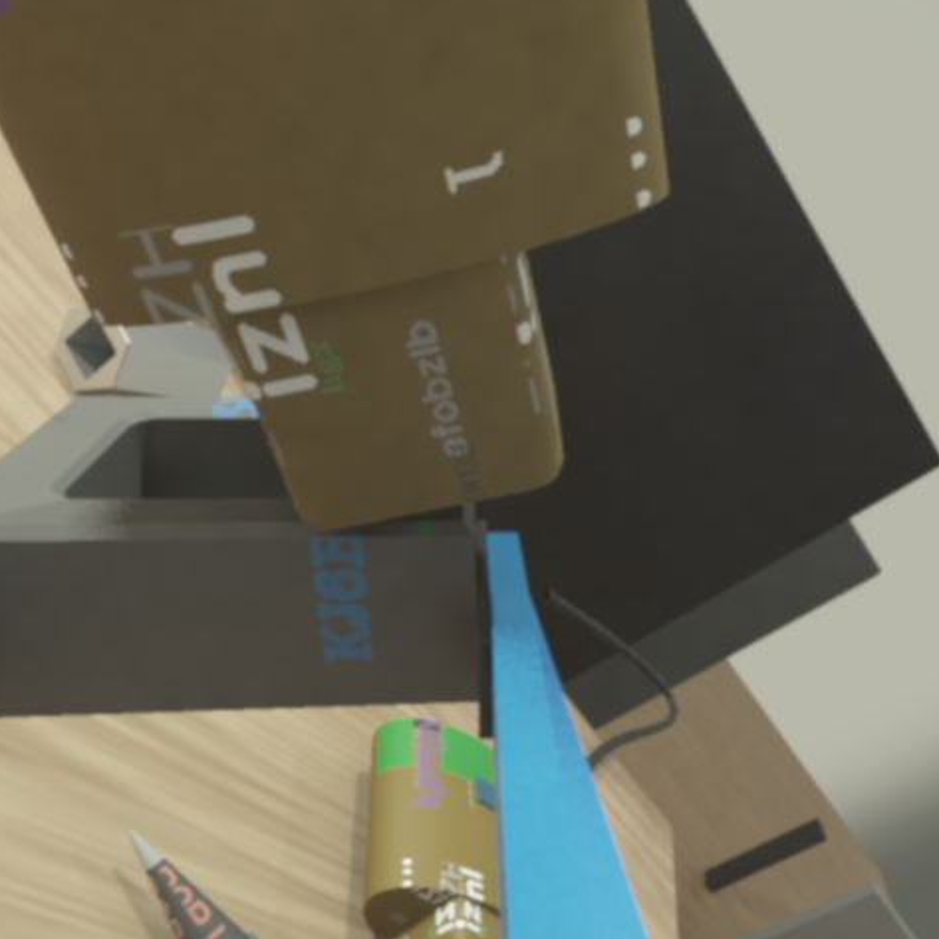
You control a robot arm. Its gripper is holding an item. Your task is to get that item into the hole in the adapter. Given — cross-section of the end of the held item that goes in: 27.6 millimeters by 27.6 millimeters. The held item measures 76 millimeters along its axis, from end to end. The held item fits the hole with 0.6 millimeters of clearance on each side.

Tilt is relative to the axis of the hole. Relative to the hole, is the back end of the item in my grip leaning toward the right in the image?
No

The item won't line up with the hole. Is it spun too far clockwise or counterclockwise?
It's spun 3° too far clockwise.

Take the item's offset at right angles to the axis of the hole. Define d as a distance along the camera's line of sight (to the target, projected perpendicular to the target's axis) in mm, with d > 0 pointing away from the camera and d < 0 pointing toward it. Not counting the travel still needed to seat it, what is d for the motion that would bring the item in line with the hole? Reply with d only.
18.3

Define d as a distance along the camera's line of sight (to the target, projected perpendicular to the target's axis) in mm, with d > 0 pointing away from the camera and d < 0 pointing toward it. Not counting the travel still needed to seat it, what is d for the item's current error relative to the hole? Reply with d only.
-18.3

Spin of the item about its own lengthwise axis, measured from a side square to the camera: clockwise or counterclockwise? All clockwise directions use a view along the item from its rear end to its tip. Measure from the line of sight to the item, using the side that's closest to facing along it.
Clockwise

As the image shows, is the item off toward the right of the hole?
Yes

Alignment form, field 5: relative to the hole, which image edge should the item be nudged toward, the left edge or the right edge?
Left edge

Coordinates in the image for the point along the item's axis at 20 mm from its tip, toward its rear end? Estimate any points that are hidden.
[387, 276]

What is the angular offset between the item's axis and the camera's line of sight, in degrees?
67

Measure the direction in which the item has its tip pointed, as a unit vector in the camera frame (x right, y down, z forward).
[0.19, 0.82, 0.54]

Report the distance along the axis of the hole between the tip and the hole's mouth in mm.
4.3 mm

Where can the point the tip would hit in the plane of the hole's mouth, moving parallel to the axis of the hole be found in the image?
[442, 491]

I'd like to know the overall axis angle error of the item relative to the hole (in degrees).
14
